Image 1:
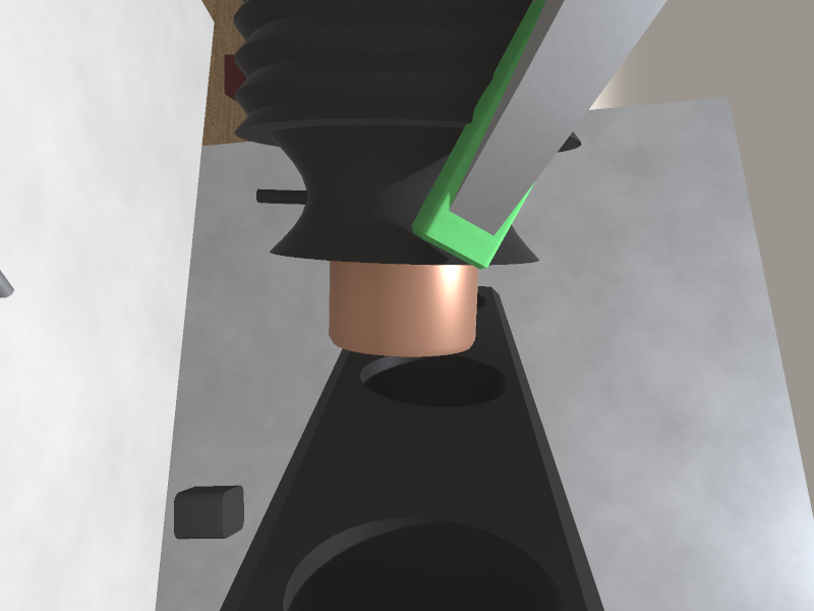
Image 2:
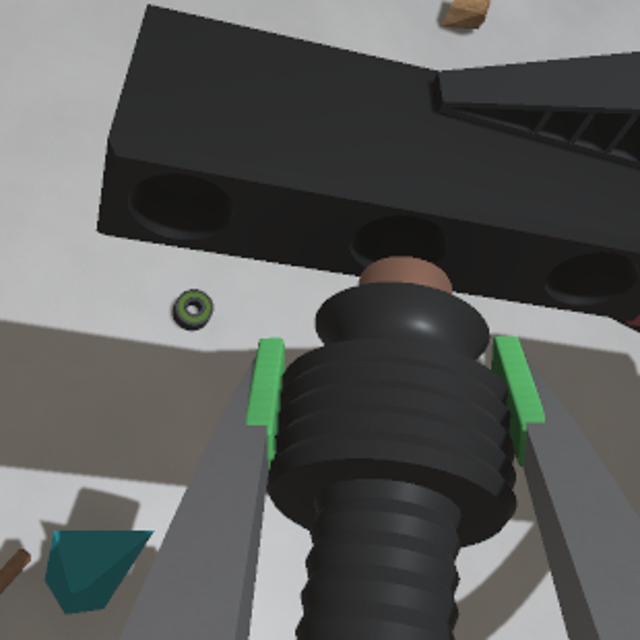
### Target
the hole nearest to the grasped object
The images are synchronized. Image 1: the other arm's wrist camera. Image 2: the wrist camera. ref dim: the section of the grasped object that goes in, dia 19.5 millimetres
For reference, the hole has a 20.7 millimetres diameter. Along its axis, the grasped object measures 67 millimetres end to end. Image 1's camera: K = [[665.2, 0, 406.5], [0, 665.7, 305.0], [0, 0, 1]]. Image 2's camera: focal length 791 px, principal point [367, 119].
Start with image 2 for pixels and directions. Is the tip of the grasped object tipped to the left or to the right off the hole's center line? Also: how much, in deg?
Right, 7°

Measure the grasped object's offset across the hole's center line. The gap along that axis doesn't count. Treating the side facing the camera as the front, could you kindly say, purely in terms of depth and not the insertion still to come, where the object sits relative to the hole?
Behind it

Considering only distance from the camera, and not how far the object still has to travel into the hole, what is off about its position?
It is too far from the camera

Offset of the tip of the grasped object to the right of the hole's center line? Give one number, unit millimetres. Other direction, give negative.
1

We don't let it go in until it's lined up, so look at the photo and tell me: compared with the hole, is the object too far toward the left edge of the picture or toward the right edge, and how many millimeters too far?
Toward the right edge, 1 mm

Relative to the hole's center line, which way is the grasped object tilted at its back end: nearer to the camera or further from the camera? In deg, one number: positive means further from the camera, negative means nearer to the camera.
-1

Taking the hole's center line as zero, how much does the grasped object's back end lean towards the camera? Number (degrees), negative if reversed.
1
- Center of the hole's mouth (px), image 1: [434, 377]
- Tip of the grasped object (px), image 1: [401, 341]
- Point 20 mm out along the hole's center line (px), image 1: [443, 235]
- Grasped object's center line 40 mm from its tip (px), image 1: [411, 29]
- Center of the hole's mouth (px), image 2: [399, 246]
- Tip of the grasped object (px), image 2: [405, 283]
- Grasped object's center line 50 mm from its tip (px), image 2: [384, 538]
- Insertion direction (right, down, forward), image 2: [-0.02, -0.71, 0.71]
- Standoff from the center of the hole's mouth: 6 mm
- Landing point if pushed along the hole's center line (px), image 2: [404, 260]
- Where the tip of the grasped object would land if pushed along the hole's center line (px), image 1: [400, 382]
